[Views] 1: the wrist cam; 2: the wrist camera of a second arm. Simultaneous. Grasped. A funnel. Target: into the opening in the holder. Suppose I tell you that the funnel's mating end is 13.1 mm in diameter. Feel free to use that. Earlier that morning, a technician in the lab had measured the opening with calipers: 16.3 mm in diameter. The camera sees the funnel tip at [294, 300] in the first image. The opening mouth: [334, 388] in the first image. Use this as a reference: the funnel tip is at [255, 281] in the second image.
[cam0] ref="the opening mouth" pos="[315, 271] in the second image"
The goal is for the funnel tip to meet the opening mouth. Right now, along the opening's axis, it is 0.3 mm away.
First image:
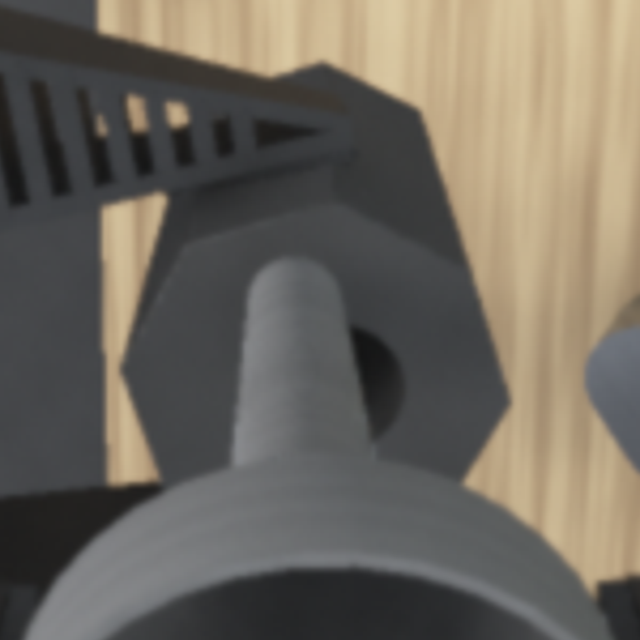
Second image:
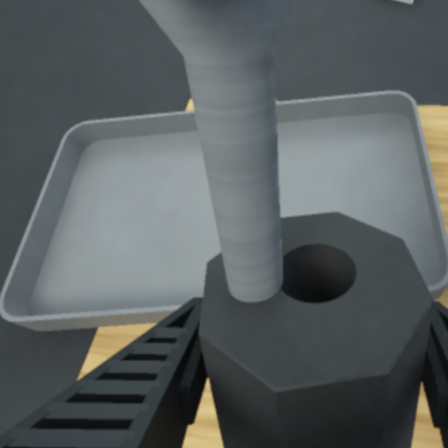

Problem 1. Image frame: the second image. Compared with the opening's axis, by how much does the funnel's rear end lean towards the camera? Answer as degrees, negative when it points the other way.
-2

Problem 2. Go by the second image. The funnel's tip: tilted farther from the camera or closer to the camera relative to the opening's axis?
Closer

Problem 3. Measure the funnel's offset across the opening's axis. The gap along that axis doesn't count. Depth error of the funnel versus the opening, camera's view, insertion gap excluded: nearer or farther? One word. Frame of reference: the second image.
nearer

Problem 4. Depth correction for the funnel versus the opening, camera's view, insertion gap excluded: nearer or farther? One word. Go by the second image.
farther
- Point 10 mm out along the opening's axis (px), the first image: [336, 432]
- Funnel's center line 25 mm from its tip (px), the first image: [300, 407]
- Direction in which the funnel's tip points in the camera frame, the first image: [-0.01, -0.23, 0.97]
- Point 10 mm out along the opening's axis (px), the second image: [314, 231]
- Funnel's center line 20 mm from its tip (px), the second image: [245, 193]
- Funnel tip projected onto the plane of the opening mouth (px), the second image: [255, 282]
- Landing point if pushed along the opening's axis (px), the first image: [294, 299]

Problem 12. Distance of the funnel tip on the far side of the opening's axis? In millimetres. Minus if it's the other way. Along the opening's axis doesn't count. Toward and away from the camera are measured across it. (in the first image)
-11.2

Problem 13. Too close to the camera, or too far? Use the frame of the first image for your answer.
Too close.
